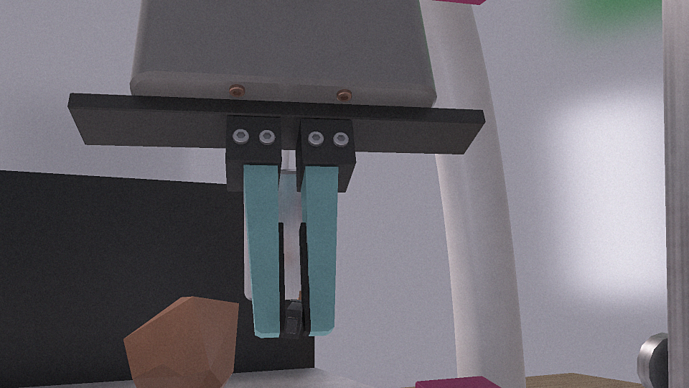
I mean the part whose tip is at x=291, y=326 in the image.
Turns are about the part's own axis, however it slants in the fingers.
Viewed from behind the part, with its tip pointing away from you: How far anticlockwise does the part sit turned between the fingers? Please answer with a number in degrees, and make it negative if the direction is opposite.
7
